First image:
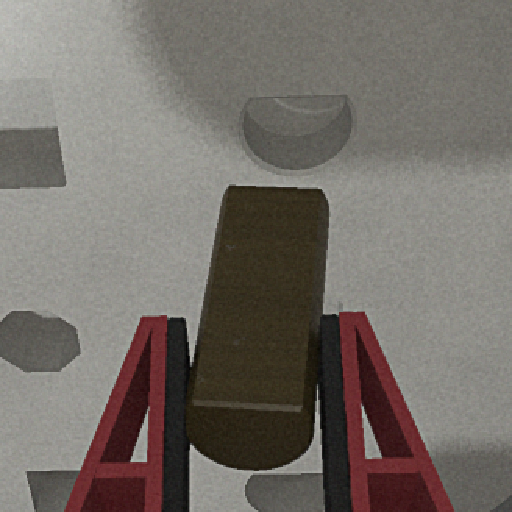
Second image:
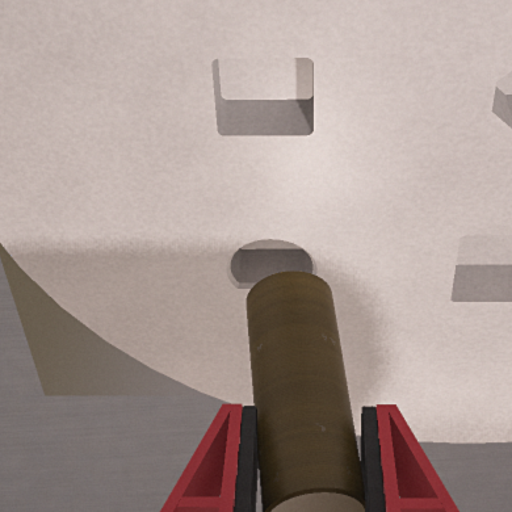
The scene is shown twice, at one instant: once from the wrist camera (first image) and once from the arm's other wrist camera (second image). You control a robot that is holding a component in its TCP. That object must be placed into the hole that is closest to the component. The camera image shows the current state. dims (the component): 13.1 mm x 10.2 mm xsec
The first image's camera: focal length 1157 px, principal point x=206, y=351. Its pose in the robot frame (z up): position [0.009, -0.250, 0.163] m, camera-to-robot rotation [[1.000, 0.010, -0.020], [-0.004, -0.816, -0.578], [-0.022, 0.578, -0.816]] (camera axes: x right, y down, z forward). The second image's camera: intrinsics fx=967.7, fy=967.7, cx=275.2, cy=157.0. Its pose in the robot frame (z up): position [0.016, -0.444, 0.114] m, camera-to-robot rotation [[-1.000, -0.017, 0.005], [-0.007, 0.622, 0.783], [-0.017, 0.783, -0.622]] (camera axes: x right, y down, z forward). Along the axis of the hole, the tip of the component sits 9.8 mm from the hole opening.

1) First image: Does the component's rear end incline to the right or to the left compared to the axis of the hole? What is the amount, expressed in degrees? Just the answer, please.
Left, 6°
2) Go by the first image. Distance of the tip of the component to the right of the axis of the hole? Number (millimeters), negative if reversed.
-3.3
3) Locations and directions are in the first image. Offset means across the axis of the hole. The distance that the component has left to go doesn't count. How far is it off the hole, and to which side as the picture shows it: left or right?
3.3 mm to the left
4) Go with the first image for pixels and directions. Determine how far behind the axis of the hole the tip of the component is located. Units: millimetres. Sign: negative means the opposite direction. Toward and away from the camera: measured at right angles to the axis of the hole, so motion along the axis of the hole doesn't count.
4.7
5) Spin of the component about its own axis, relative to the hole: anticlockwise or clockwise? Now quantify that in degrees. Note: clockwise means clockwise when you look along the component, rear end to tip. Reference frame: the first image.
0°
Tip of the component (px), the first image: x=275, y=209
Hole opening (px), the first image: x=297, y=128
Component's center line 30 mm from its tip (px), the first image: x=252, y=392
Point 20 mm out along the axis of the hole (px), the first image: x=305, y=230
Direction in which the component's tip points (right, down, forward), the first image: [0.12, -0.70, 0.70]
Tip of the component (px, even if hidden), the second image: x=289, y=298
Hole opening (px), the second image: x=271, y=270
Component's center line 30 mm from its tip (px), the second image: x=311, y=479
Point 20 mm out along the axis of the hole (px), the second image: x=268, y=374
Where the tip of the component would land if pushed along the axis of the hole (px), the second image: x=289, y=249
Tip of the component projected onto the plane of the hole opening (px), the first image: x=273, y=161
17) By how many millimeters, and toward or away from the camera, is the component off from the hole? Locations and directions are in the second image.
5.0 mm toward the camera.
